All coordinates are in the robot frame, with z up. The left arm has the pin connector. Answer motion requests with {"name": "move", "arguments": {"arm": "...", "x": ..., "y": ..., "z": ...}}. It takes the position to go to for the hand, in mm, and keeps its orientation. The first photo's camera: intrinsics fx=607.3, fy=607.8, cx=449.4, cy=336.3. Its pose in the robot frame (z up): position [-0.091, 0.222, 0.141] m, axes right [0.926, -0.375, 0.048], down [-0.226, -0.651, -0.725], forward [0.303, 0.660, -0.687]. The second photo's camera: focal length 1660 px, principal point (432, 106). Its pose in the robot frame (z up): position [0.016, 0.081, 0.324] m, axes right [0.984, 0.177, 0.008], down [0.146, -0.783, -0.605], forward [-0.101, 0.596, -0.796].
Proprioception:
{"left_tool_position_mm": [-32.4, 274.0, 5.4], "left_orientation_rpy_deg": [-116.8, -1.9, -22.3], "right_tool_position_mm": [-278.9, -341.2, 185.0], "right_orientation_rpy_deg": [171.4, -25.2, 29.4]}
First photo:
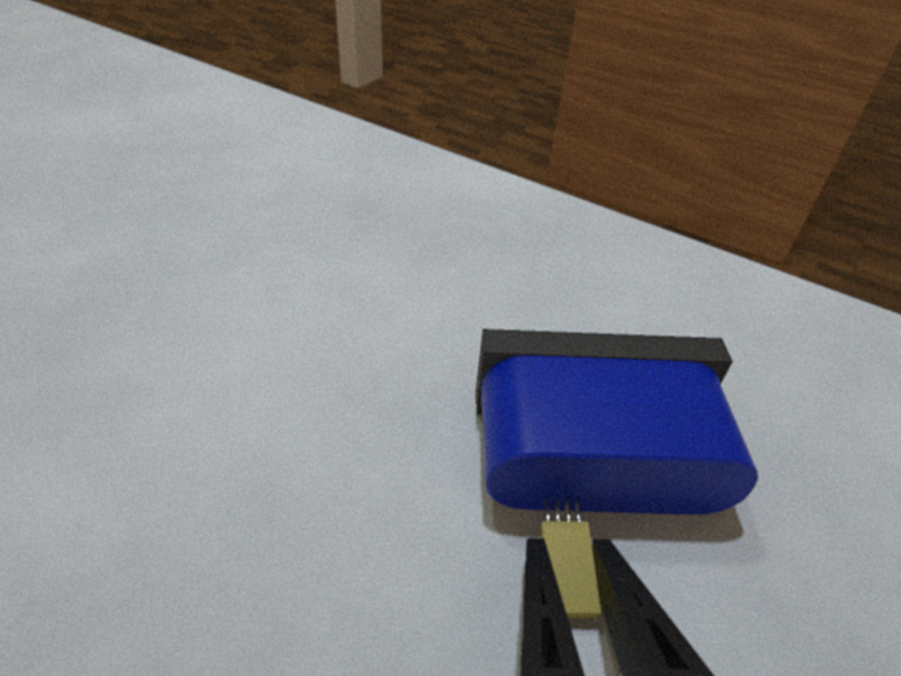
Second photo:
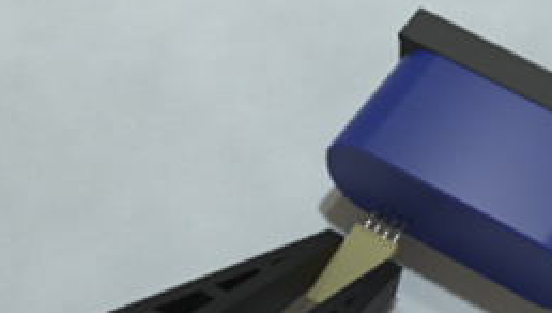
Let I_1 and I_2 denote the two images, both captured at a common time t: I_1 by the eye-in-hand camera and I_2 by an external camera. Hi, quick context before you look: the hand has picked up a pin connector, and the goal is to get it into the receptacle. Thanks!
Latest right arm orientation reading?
[171.4, -25.2, 29.4]

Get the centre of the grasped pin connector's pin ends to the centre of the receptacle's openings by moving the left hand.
{"name": "move", "arguments": {"arm": "left", "x": -31.3, "y": 274.8, "z": 5.4}}

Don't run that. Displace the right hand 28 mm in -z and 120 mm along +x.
{"name": "move", "arguments": {"arm": "right", "x": -158.9, "y": -341.2, "z": 157.0}}
